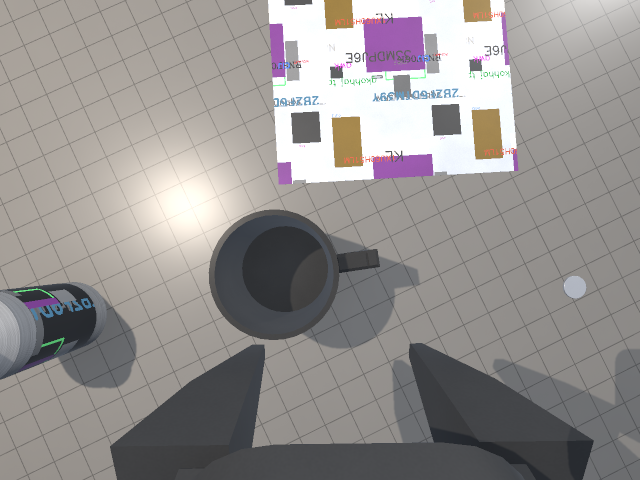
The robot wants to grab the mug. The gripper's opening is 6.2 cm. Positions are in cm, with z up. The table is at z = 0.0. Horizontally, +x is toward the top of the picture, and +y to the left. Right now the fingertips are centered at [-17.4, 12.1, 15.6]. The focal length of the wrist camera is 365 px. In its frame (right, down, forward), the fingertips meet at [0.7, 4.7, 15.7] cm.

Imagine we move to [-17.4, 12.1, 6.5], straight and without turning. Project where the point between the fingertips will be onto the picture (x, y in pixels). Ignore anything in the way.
[328, 315]

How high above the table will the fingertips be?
6.5 cm

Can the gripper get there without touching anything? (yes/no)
no

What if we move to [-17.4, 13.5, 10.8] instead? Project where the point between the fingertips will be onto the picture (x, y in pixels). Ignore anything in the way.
[305, 327]

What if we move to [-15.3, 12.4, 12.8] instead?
[327, 294]

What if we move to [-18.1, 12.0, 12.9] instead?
[334, 351]

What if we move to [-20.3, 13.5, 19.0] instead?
[300, 466]

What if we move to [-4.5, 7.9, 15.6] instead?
[429, 57]

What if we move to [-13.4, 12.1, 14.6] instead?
[335, 257]

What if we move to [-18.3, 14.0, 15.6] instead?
[292, 371]
